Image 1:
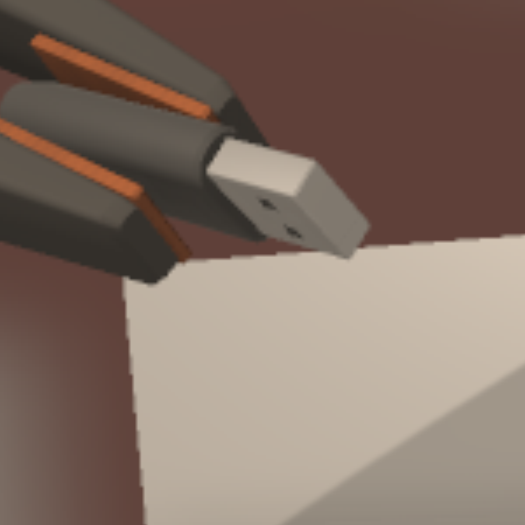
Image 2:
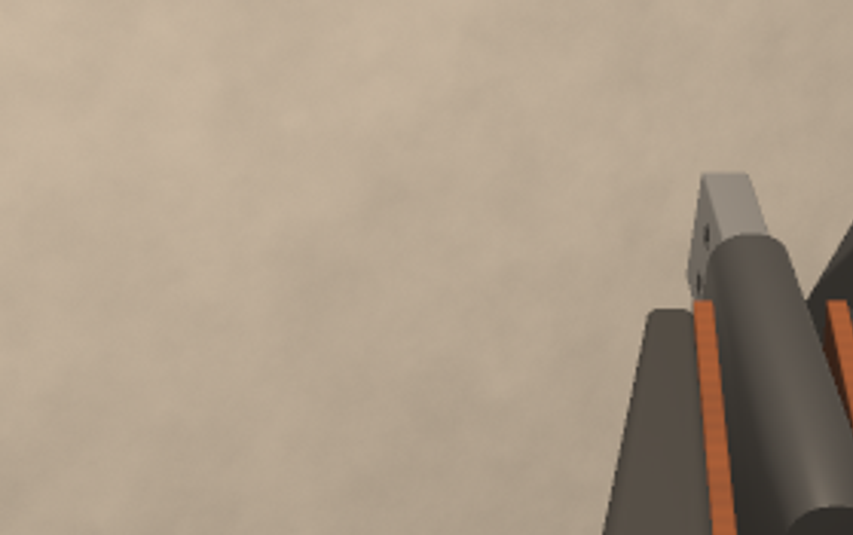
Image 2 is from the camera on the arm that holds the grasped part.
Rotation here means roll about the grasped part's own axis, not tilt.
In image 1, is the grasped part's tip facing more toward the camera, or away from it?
Toward
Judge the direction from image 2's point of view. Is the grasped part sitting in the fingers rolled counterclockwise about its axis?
No
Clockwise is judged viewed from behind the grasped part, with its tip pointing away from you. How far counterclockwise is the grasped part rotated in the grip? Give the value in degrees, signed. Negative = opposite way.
-6
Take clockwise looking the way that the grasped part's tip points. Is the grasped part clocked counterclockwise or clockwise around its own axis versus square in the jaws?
Clockwise
